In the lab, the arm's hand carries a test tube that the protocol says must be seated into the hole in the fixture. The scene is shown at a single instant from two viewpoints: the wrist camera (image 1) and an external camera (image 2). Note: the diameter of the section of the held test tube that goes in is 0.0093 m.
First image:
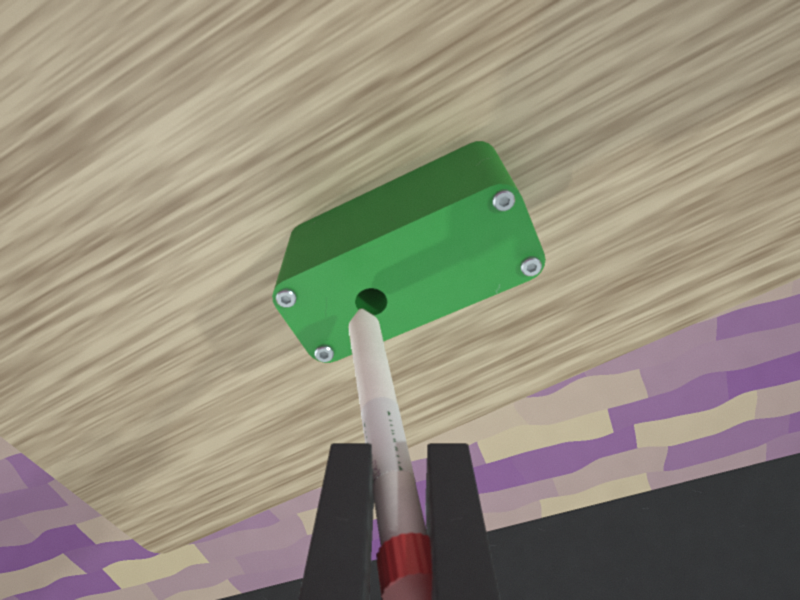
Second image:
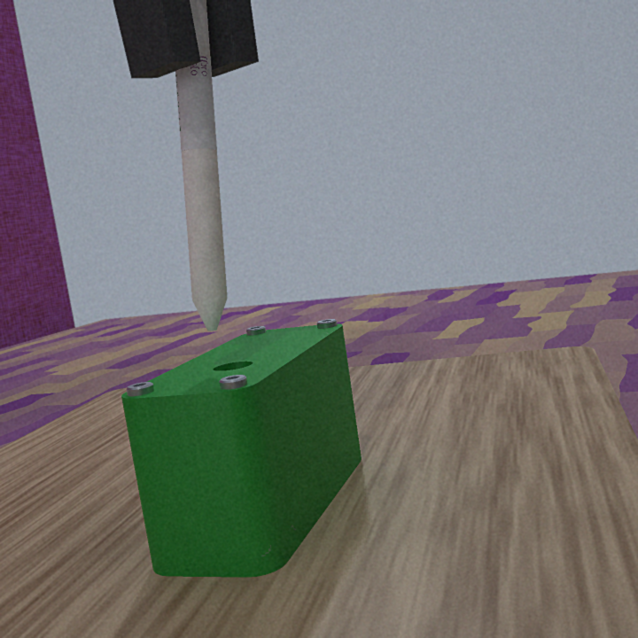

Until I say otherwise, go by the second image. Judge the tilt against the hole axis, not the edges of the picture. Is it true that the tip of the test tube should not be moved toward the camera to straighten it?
Yes
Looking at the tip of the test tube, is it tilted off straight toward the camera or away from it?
Toward
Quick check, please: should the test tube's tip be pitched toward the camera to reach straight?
No
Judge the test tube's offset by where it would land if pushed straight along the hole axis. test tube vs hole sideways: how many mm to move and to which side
4 mm, right
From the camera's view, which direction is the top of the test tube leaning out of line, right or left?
Right
